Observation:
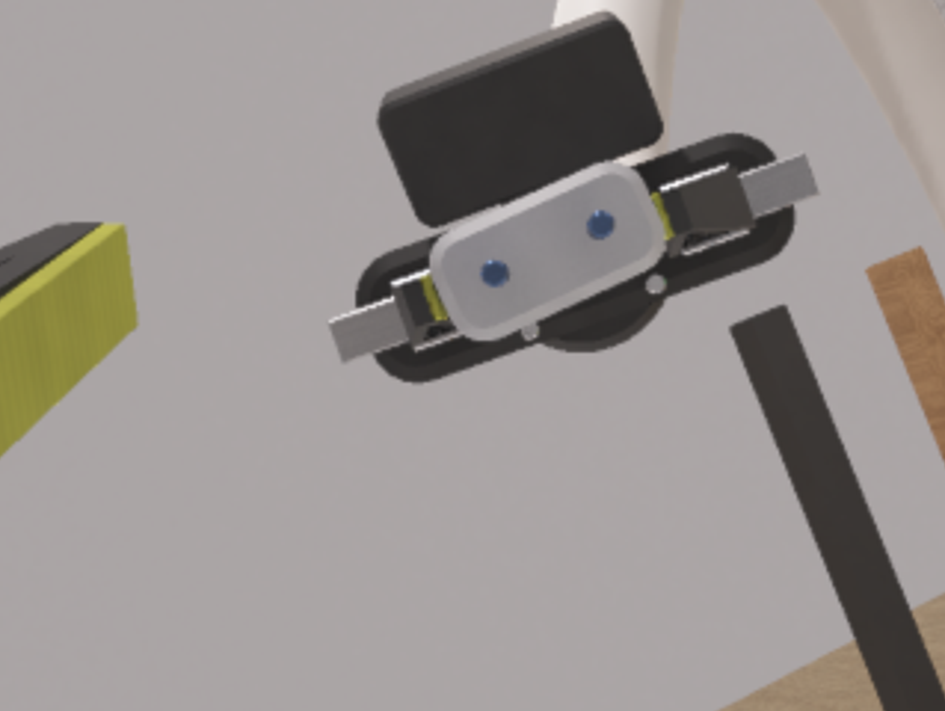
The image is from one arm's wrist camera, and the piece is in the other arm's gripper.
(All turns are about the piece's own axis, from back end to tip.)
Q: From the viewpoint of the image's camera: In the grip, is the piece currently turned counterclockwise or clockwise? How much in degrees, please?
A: 5° counterclockwise
